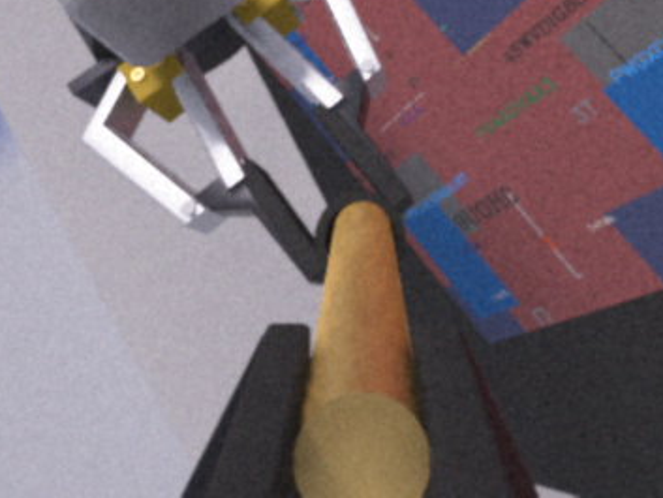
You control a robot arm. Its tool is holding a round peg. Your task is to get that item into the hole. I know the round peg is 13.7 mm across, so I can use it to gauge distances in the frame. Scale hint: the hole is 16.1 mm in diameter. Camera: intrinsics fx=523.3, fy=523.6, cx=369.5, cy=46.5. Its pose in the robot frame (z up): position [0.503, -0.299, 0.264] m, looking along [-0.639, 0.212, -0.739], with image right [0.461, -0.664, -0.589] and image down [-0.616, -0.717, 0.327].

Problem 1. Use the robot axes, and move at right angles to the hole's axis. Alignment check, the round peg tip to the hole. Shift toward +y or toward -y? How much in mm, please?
1 mm -y
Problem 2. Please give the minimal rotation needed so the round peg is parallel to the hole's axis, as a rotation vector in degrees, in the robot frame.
[-7, 10, 9]
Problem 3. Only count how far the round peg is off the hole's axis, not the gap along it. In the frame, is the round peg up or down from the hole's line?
It's up from the line in the frame.
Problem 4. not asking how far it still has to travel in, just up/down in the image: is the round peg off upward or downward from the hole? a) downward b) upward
b
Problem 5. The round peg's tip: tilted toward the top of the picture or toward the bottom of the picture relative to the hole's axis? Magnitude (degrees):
15° up
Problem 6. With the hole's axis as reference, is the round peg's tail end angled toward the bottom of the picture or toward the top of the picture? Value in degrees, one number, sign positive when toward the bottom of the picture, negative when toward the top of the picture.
15
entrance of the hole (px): (360, 238)
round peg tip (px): (362, 229)
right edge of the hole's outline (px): (392, 238)
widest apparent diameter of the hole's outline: 69 px
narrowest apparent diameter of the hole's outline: 65 px
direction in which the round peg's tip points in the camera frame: [-0.01, 0.04, 1.00]
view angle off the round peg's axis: 17°
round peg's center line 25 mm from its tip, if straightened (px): (363, 234)
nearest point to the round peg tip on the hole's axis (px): (360, 238)
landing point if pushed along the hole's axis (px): (362, 229)
